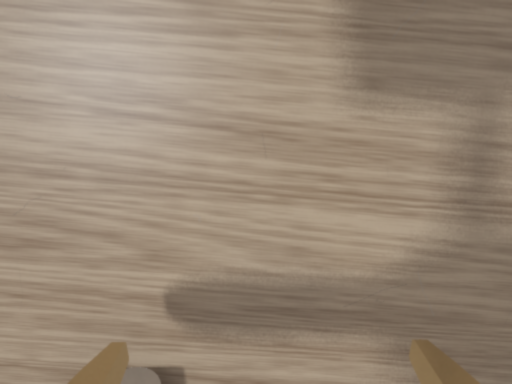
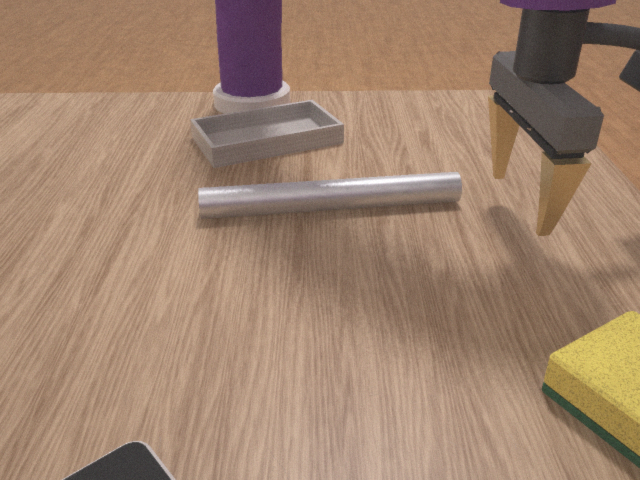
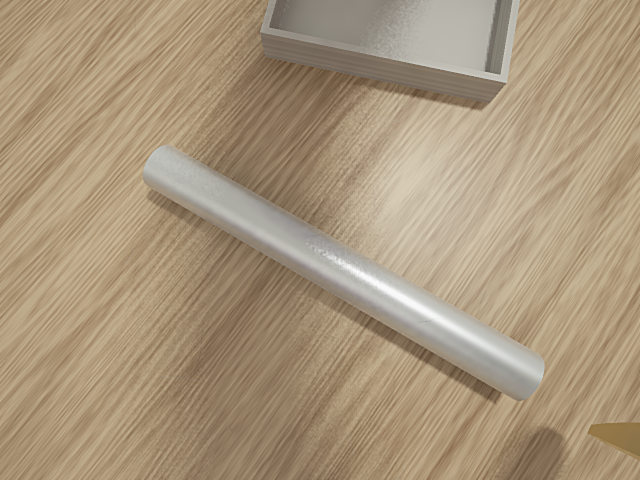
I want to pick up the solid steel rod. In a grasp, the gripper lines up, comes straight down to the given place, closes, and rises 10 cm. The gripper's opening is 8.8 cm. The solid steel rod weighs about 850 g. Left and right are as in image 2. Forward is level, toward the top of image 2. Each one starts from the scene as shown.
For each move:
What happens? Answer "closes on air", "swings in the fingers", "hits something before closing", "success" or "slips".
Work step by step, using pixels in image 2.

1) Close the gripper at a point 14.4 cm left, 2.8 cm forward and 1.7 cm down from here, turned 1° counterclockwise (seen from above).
Open fingertips: [326, 181] and [340, 233]
Their height above the table: 0.6 cm
Way in: clear.
The fingers overlap it by 1.9 cm from their tips.
Width at the pads: 2.5 cm
Once gripped, the pads press on it head-on.
Weight: about 850 g
Center of mass: [331, 194], 0.0 cm horizontally from the middle of where it's gripped
The pads can hold that.
Answer: success

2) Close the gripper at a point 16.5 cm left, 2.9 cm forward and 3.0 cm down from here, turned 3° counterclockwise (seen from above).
Open fingertips: [301, 195] and [316, 247]
Their height above the table: -0.8 cm
Way in: a finger hits the table at [320, 239].
Answer: hits something before closing

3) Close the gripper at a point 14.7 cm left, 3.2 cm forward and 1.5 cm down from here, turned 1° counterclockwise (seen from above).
Open fingertips: [322, 178] and [336, 229]
Their height above the table: 0.7 cm
Way in: clear.
The fingers overlap it by 1.8 cm from their tips.
Width at the pads: 2.5 cm
Once gripped, the pads press on it head-on.
Weight: about 850 g
Center of mass: [331, 194], 0.3 cm horizontally from the middle of where it's gripped
The pads can hold that.
Answer: success

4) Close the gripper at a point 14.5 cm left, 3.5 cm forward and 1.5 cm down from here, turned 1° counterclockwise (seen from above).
Open fingertips: [324, 177] and [338, 227]
Their height above the table: 0.7 cm
Way in: clear.
The fingers overlap it by 1.8 cm from their tips.
Width at the pads: 2.4 cm
Once gripped, the pads press on it head-on.
Weight: about 850 g
Center of mass: [331, 194], 0.0 cm horizontally from the middle of where it's gripped
The pads can hold that.
Answer: success

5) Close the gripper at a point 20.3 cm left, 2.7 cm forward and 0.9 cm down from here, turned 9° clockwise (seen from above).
Open fingertips: [253, 226] and [268, 175]
Their height above the table: 1.3 cm
Way in: clear.
The fingers overlap it by 1.2 cm from their tips.
Width at the pads: 2.6 cm
Once gripped, the pads press on it about 10° from head-on.
Weight: about 850 g
Center of mass: [331, 194], 5.8 cm horizontally from the middle of where it's gripped
That's more twist than the pads can resist.
Answer: swings in the fingers

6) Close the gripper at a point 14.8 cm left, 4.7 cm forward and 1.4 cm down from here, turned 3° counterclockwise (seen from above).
Open fingertips: [320, 170] and [337, 218]
Their height above the table: 0.8 cm
Way in: clear.
The fingers overlap it by 1.7 cm from their tips.
Width at the pads: 2.4 cm
Once gripped, the pads press on it head-on.
Weight: about 850 g
Center of mass: [331, 194], 0.1 cm horizontally from the middle of where it's gripped
The pads can hold that.
Answer: success
